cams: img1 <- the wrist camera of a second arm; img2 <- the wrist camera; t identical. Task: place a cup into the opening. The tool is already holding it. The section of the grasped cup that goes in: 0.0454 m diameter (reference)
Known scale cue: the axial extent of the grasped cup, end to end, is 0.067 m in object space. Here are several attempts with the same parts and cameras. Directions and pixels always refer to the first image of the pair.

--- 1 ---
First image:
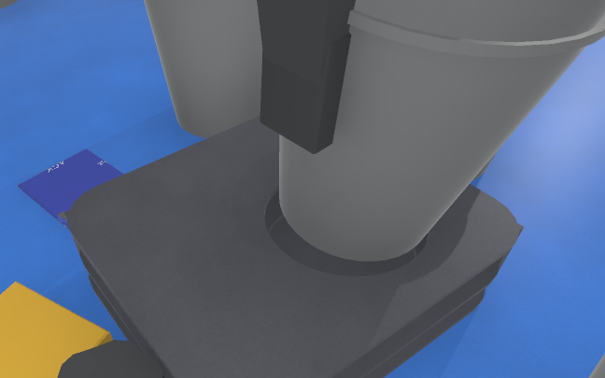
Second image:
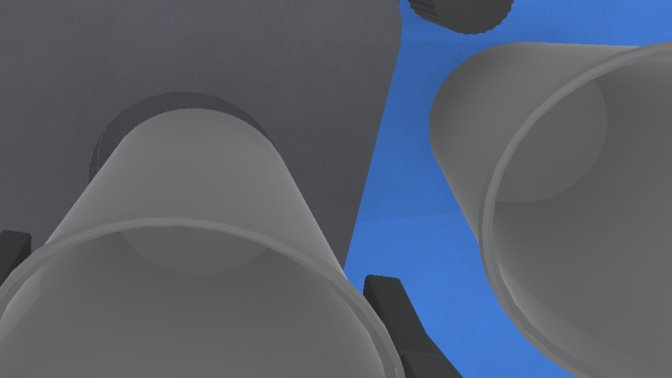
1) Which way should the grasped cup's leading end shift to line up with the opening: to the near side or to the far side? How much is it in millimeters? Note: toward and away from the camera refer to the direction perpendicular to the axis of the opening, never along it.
2.5 mm to the near side
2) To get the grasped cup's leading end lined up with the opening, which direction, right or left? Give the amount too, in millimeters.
1.6 mm left
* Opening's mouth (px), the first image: (345, 215)
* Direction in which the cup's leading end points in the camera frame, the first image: [-0.04, 0.58, 0.81]

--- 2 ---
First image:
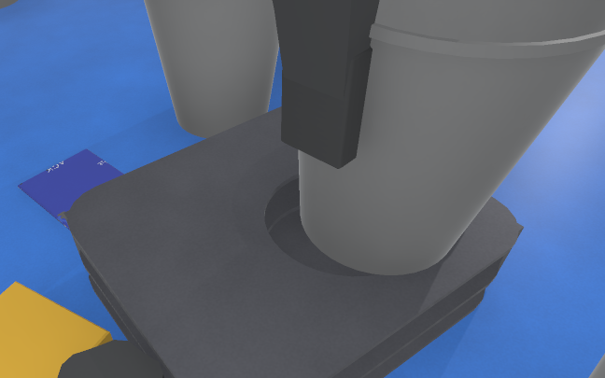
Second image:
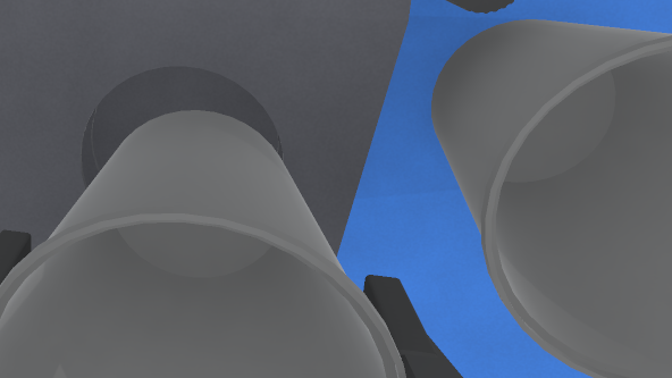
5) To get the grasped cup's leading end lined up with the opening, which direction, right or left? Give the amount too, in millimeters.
9.0 mm left
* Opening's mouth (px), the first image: (345, 215)
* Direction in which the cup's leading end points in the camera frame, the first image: [0.01, 0.63, 0.78]

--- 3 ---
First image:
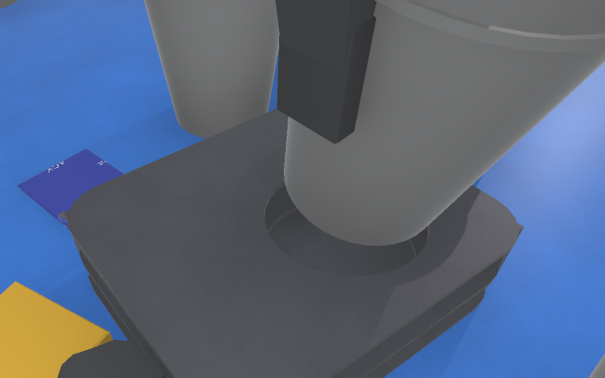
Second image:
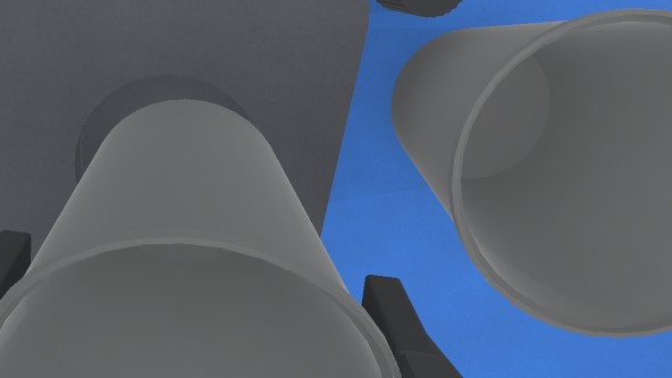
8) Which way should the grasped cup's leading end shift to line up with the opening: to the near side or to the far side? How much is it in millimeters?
3.3 mm to the near side
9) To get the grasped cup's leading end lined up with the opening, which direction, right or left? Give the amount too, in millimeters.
2.3 mm left
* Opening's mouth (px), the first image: (345, 215)
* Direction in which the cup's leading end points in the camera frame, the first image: [-0.08, 0.50, 0.86]

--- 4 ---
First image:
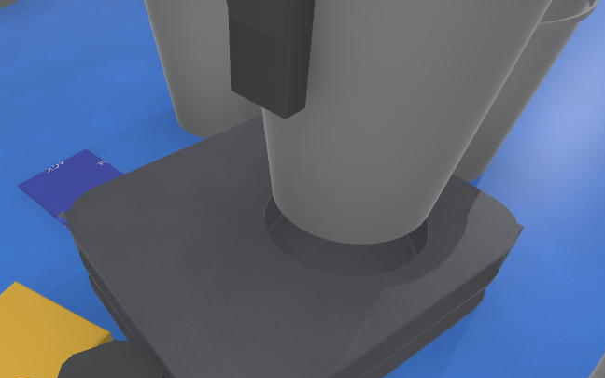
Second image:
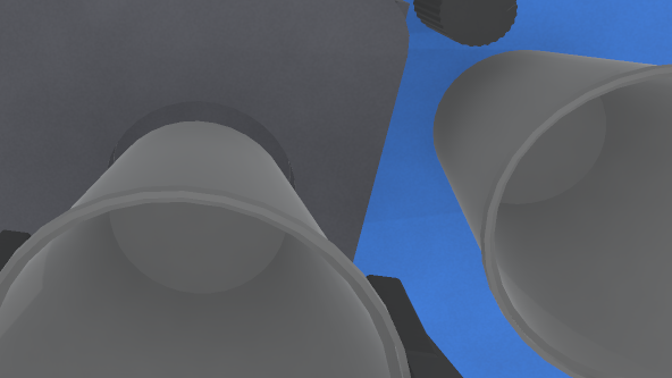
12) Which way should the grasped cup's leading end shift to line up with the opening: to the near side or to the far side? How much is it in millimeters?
0.0 mm
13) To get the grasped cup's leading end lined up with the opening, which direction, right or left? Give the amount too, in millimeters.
0.0 mm
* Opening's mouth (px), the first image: (345, 215)
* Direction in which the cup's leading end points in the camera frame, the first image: [0.04, 0.65, 0.76]
